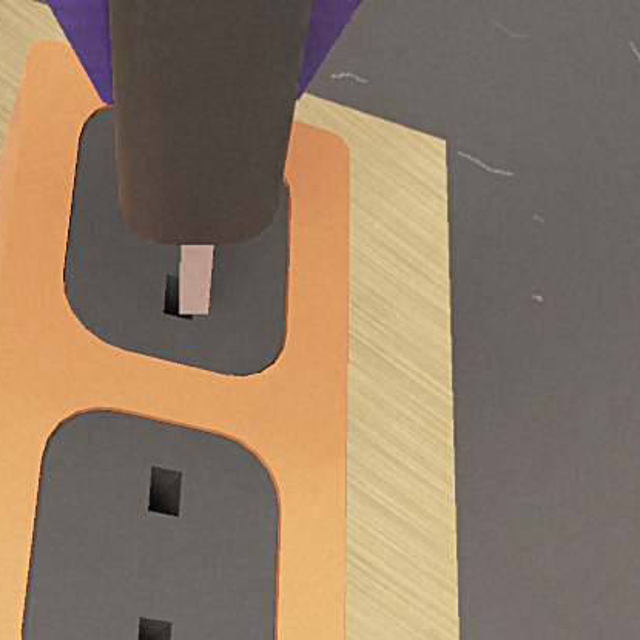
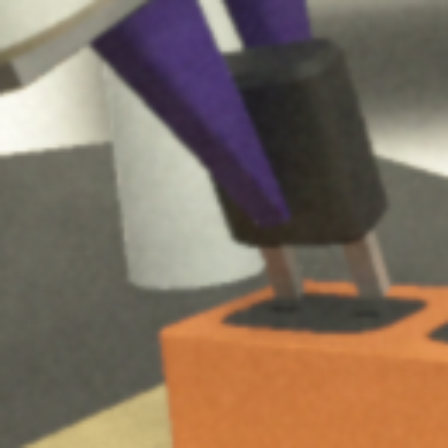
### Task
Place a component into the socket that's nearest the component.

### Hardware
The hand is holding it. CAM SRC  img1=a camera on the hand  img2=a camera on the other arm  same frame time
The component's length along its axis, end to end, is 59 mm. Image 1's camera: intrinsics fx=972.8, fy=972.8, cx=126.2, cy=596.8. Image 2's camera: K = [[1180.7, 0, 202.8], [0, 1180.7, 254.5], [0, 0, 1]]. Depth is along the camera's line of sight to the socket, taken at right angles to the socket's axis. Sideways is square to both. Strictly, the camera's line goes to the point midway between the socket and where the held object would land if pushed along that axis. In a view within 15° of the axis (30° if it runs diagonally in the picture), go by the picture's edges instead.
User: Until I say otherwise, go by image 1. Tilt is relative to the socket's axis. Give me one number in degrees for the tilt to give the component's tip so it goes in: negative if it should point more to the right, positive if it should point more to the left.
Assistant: +18.7°
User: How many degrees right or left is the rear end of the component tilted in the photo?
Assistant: 18.7° left.
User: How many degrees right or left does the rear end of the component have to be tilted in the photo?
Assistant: 18.7° right.
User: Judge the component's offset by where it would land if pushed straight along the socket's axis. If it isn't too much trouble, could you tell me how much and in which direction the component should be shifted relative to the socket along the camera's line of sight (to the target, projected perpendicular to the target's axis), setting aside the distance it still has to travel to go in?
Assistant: 2.6 mm away from the camera
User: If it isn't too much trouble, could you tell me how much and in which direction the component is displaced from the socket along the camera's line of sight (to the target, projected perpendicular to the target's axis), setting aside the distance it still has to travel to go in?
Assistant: 2.6 mm toward the camera
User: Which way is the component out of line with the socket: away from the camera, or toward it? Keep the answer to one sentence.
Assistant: It is out of line toward the camera.
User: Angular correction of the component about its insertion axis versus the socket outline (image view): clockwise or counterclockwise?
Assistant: clockwise
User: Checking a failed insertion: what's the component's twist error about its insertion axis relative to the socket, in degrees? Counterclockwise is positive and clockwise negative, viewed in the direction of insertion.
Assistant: 3.6°
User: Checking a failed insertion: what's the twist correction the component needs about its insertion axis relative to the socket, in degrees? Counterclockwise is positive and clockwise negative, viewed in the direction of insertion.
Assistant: -3.6°
